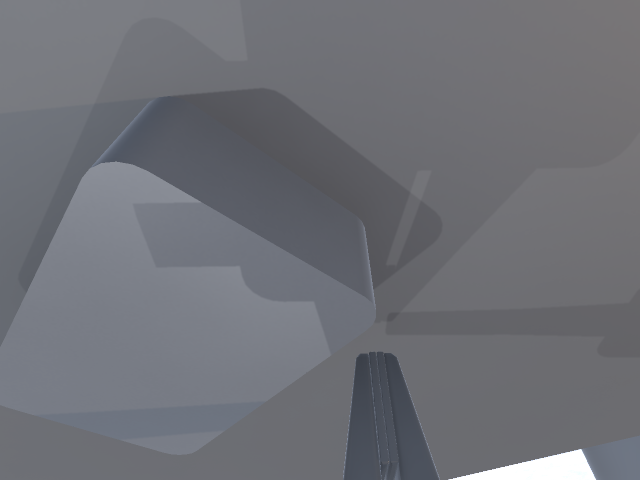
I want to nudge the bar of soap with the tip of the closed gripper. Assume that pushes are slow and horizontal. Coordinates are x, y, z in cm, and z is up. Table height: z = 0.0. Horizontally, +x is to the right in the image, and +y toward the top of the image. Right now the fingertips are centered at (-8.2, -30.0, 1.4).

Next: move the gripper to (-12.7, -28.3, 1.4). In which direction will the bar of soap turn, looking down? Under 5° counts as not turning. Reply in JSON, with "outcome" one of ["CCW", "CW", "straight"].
{"outcome": "straight"}

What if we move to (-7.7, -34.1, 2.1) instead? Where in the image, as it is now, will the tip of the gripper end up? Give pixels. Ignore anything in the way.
(379, 452)
